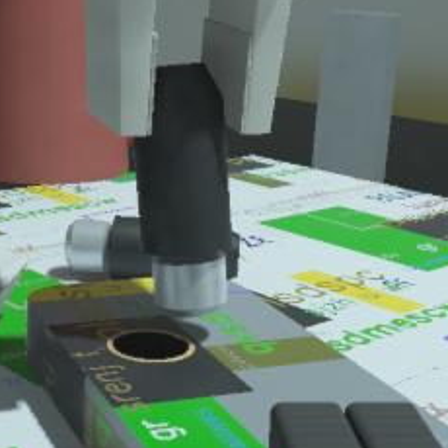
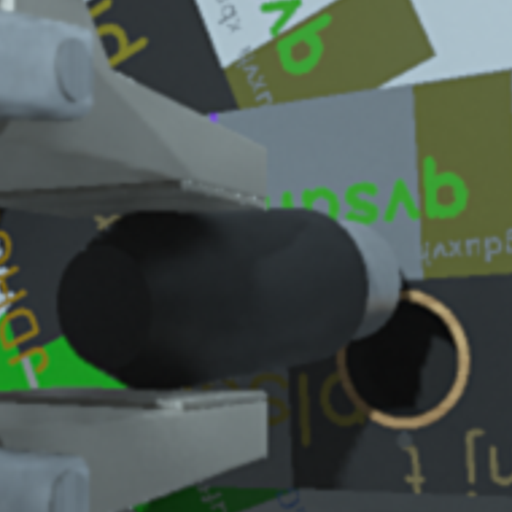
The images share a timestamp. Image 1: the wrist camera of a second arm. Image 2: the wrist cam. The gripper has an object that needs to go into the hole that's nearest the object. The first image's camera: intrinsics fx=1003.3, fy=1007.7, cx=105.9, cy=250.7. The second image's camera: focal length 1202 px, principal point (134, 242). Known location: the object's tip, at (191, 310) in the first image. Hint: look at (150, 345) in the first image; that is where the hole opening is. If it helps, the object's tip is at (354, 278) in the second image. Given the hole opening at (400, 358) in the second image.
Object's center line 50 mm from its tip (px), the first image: (174, 72)
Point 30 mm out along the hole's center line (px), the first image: (157, 204)
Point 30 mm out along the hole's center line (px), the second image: (305, 362)
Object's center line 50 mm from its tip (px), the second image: (111, 306)
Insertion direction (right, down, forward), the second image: [0.54, 0.07, 0.84]
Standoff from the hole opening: 5 mm
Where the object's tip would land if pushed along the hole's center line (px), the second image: (369, 280)
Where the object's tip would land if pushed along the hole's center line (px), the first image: (190, 334)
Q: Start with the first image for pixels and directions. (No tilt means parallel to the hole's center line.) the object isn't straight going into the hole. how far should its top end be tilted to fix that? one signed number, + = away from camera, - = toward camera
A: -3.7°
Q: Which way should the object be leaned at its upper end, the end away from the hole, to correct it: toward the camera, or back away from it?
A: Toward the camera
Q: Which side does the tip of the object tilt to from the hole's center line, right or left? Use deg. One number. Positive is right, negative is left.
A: 7.2
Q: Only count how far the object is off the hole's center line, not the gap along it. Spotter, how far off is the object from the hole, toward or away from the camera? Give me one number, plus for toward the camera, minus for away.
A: -8 mm
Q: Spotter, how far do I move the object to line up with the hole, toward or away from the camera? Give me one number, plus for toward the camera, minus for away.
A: +8 mm
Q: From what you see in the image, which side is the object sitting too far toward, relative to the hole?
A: The right
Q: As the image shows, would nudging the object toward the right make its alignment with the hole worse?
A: Yes
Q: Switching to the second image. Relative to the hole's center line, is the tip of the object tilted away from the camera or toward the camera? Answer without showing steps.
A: Toward
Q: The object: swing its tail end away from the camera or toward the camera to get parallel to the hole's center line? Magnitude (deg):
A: Toward, 5.9 deg
